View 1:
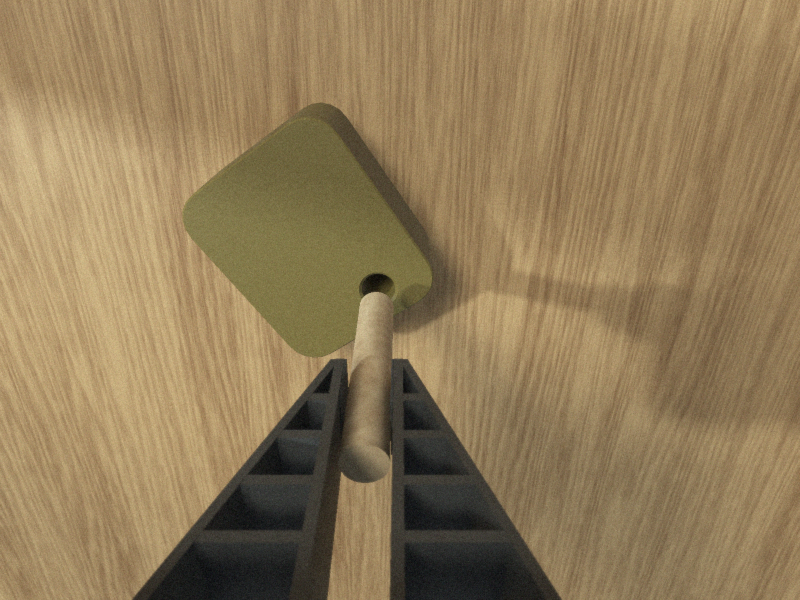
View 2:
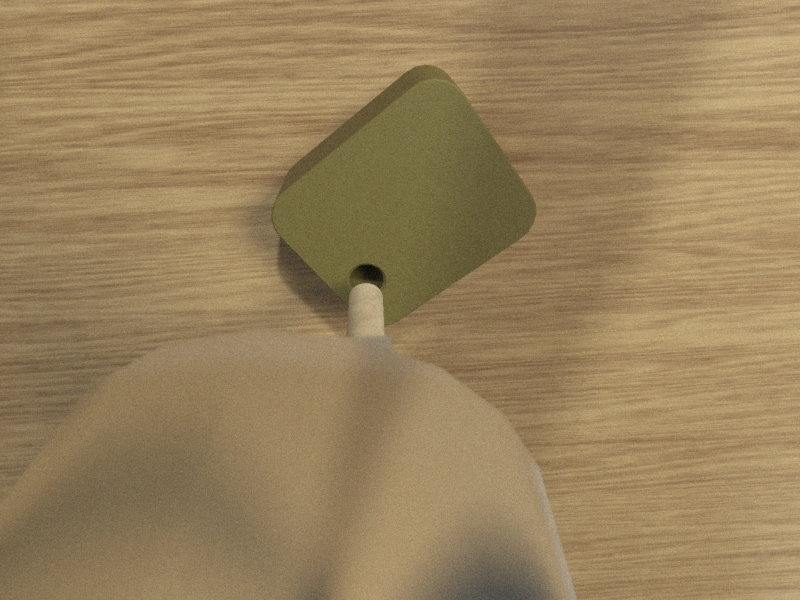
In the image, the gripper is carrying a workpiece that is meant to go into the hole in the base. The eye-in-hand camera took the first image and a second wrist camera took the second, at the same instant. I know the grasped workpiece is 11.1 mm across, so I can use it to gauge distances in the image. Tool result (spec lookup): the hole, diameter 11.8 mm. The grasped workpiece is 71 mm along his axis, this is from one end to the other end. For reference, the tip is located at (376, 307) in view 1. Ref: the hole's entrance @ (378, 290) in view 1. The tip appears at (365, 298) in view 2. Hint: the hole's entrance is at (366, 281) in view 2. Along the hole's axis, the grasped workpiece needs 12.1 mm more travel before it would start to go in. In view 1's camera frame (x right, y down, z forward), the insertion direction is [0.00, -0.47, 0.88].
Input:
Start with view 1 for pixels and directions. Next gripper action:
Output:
It's lined up and straight, so guide it straight in.
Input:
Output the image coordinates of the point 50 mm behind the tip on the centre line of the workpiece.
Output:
(369, 402)
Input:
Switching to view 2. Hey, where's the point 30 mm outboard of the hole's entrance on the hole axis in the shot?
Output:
(365, 328)
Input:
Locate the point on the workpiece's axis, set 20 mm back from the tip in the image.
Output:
(365, 332)
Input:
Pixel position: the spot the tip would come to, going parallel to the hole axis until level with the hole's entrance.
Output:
(366, 280)
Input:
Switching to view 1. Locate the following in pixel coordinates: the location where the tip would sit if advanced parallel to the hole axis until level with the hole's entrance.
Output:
(377, 290)
